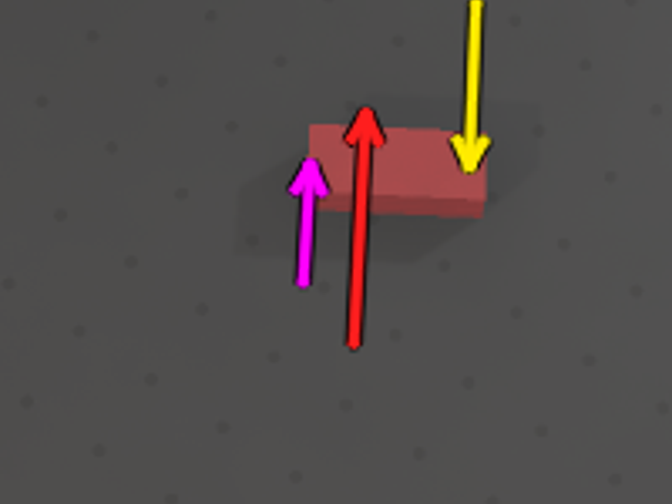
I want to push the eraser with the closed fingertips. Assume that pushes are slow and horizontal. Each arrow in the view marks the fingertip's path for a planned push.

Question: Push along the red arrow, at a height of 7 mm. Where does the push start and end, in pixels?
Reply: From [353, 343] to [365, 113]

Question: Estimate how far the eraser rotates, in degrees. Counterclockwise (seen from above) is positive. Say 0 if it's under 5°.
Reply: -56
